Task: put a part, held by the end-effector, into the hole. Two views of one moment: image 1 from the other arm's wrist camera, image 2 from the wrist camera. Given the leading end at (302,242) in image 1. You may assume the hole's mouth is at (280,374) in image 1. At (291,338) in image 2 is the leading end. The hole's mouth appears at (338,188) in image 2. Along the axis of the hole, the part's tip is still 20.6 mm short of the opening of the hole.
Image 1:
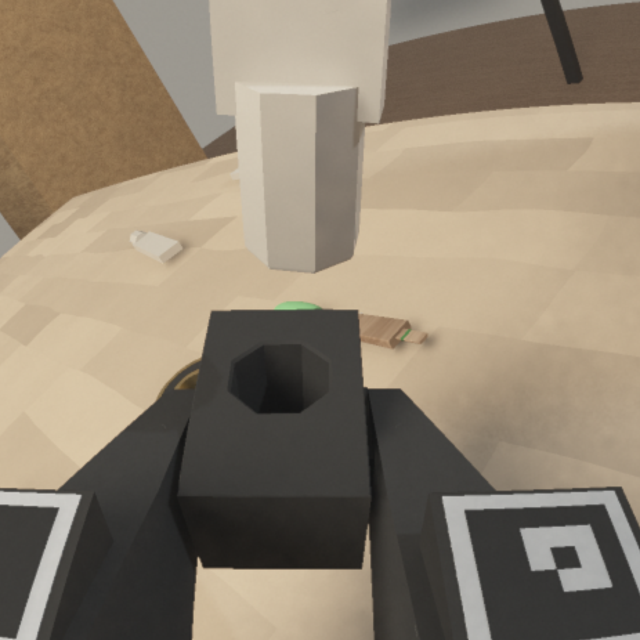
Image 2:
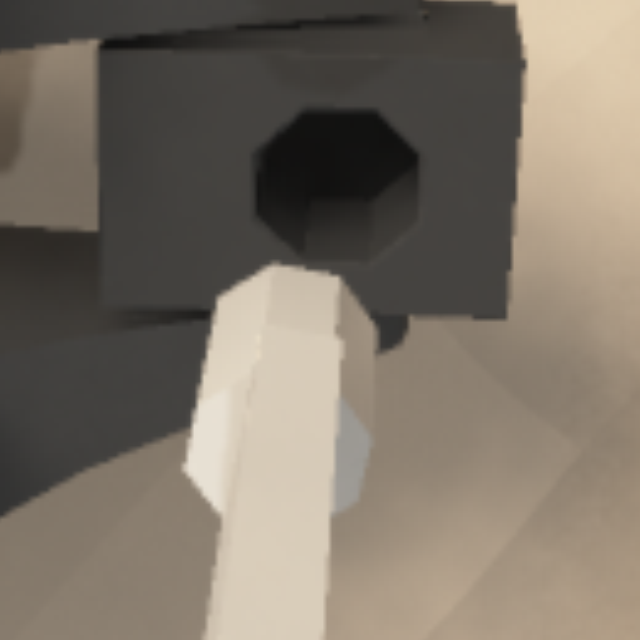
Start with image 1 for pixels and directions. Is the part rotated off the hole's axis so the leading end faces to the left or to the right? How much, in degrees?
0 deg

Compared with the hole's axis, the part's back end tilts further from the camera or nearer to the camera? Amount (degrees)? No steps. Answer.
0 deg

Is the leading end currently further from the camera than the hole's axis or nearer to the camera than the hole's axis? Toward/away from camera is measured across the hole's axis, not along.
Nearer

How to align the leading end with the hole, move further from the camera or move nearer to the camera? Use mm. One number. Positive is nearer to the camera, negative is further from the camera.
-2.6

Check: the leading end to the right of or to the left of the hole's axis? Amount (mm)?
3.0 mm right

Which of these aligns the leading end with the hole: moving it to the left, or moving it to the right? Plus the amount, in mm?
3.0 mm left
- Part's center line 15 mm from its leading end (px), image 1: (301,96)
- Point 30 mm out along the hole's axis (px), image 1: (268,144)
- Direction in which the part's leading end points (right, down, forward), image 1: [-0.03, 0.65, 0.76]
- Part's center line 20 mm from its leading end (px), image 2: (275,478)
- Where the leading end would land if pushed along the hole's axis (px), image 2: (304,227)
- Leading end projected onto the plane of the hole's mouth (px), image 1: (305,388)
